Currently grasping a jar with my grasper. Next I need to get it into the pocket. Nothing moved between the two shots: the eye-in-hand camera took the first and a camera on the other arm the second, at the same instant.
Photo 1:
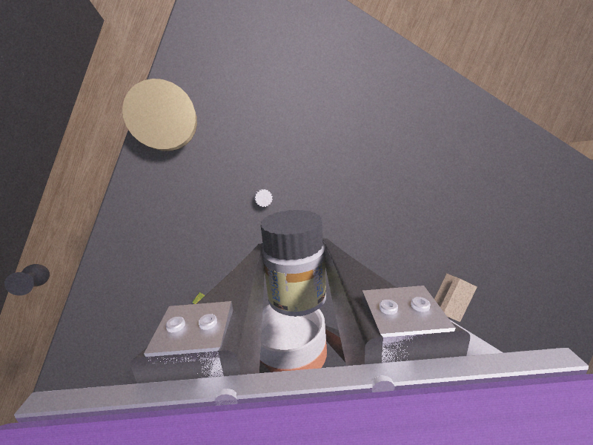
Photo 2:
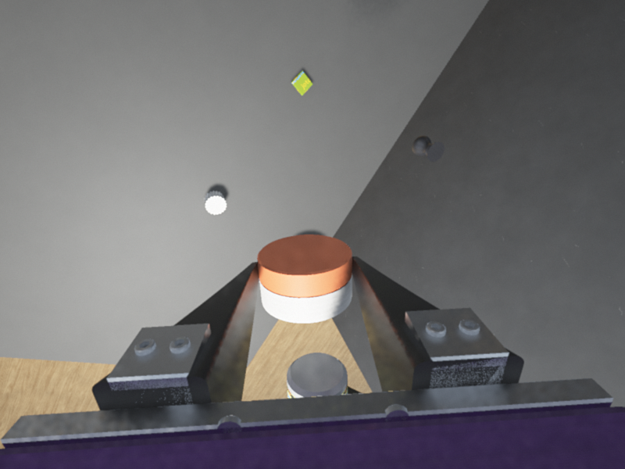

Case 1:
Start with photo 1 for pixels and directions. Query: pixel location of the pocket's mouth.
(287, 322)

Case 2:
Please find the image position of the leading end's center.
(297, 299)

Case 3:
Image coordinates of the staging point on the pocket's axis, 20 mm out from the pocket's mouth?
(283, 295)

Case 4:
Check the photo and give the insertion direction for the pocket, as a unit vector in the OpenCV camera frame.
[0.10, 0.92, 0.37]

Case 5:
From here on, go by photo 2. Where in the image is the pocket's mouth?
(306, 294)

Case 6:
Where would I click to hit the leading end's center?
(316, 370)

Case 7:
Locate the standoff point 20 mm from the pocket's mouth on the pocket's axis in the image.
(308, 327)

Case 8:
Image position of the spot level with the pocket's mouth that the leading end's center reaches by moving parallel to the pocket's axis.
(314, 318)

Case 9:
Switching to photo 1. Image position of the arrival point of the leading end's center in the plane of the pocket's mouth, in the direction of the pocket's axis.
(302, 344)

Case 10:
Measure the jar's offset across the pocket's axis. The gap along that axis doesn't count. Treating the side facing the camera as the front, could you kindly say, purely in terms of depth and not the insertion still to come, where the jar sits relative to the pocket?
In front of it

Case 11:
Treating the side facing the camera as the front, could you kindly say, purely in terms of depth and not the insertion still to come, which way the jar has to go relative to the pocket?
Toward the back

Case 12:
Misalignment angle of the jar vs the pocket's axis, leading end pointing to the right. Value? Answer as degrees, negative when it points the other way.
-2

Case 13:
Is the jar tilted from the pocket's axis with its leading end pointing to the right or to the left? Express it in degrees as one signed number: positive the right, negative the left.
-2

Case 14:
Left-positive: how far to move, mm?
6.9 mm

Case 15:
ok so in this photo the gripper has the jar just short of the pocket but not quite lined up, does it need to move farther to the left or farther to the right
farther to the left

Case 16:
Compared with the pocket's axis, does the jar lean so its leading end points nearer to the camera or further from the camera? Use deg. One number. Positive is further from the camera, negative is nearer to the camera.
1

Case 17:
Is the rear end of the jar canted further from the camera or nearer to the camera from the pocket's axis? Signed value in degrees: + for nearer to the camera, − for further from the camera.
1

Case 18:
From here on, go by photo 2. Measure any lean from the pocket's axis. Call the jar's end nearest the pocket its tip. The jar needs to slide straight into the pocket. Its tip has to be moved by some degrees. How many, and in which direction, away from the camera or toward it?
2 degrees, toward the camera.

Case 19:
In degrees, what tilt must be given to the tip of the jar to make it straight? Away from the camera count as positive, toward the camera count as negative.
-2°
